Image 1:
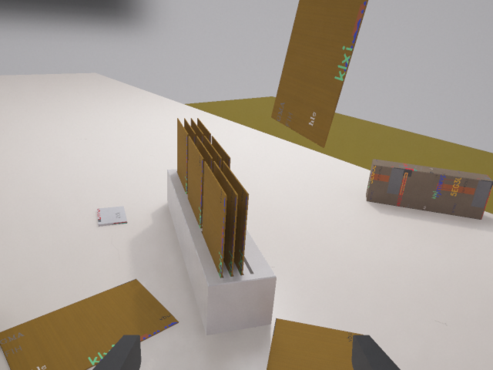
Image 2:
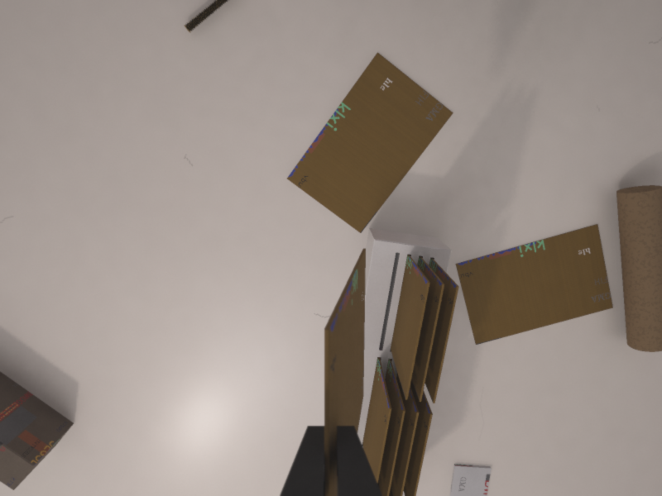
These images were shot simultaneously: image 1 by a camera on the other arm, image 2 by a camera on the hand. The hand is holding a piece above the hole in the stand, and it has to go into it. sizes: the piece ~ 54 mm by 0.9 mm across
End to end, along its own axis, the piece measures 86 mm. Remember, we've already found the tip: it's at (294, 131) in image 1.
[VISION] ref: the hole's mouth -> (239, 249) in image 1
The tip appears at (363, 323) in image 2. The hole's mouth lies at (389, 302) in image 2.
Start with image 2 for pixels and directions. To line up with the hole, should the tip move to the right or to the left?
right
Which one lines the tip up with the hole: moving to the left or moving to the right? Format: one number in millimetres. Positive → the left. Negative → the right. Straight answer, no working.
-12.9
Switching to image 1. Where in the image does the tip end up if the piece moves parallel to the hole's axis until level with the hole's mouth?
(279, 259)
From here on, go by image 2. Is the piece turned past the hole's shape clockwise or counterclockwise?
counterclockwise
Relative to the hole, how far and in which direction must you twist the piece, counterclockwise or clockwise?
Twist it 8° clockwise.
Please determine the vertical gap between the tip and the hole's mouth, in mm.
82.8 mm
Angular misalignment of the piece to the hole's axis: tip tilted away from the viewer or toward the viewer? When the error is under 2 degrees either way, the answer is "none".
away
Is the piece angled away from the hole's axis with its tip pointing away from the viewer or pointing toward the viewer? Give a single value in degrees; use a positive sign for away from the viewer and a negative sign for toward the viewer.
5
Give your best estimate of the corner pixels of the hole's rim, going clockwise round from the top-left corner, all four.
(395, 252), (399, 253), (382, 350), (378, 349)
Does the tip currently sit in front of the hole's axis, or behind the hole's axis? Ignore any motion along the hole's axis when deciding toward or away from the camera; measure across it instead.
in front
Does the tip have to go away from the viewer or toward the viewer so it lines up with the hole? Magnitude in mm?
away, 24.2 mm
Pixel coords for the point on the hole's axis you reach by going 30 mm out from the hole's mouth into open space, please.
(396, 322)
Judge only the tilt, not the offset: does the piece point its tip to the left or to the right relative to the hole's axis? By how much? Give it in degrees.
right, 7 degrees
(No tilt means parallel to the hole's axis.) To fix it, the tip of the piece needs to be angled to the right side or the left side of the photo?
It needs to be angled to the left side.
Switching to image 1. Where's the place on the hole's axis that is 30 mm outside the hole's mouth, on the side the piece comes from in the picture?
(242, 207)
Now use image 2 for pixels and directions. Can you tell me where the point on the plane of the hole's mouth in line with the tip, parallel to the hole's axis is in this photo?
(353, 267)
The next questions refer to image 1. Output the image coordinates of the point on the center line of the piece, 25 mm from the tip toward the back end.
(307, 85)
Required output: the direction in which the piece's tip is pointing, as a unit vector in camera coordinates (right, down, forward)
[-0.21, 0.91, 0.36]
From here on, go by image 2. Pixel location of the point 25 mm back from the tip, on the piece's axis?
(357, 349)
